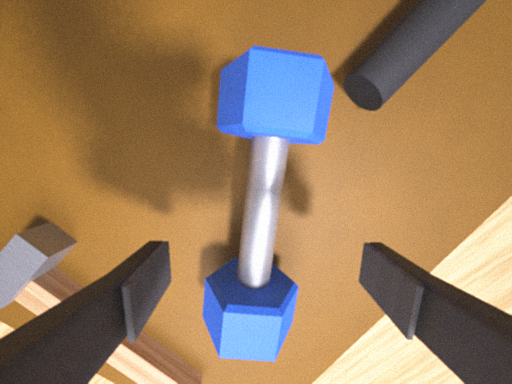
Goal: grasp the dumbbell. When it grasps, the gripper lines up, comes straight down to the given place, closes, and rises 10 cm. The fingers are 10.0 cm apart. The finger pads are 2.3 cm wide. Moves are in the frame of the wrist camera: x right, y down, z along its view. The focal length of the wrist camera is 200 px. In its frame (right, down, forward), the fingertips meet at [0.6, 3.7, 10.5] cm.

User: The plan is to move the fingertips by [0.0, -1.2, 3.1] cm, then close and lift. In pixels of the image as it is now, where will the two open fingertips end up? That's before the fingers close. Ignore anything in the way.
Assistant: [189, 228] and [336, 229]

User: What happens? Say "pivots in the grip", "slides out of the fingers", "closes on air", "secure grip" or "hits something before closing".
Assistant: slides out of the fingers

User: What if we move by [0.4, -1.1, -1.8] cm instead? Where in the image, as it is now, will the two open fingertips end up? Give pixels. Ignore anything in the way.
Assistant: [161, 249] and [389, 250]

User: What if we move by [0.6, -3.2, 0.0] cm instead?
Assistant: [182, 200] and [371, 202]

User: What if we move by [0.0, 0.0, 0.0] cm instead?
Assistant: [171, 261] and [361, 262]

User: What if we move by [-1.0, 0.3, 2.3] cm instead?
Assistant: [171, 253] and [326, 254]
